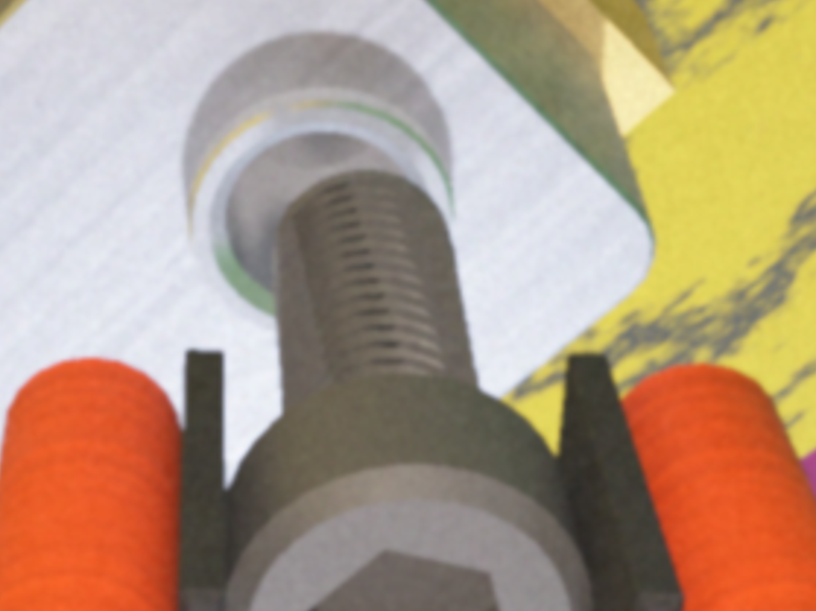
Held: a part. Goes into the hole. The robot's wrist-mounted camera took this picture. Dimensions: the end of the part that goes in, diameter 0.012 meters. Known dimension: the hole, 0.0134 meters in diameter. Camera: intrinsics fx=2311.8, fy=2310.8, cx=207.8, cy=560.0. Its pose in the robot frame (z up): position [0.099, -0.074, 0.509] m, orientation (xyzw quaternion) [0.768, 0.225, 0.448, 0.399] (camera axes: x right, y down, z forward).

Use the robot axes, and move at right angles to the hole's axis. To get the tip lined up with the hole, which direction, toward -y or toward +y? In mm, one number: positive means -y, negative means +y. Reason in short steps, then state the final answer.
Move to the right ≈ -2.6 mm, along [0.43, 0.78, 0.45]
Move further from the camera ≈ 2.7 mm, along [0.55, -0.62, 0.56]
y: -2.6 × 0.78 + 2.7 × -0.62 = -3.7 mm
Answer: +3.7

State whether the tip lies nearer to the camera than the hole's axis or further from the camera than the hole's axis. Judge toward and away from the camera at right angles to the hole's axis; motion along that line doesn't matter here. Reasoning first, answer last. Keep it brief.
Tip at (362, 248), hole at (321, 227)
Gap along the axis ≈ 8.9 mm
Pushed straight in, it lands at (355, 188)
Its miss has a component of 35.3 px nearer to the camera
Scale that way ≈ 13.11 px/mm
Offset = 35.3 / 13.11 = 2.7 mm
Answer: Nearer

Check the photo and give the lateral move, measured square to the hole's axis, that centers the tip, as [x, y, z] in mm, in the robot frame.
[0.3, -3.7, 0.4]

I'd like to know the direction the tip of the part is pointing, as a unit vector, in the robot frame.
[0.72, -0.01, -0.69]

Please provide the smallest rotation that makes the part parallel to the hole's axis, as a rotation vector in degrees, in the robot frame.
[1, 1, 1]

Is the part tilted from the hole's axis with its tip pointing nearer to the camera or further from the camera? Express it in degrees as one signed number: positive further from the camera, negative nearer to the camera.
+1
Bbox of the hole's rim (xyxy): [225, 139, 417, 311]
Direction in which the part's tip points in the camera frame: [0.00, -0.56, 0.83]
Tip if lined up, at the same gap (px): (326, 288)
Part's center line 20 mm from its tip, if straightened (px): (380, 408)
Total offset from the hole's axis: 3.7 mm
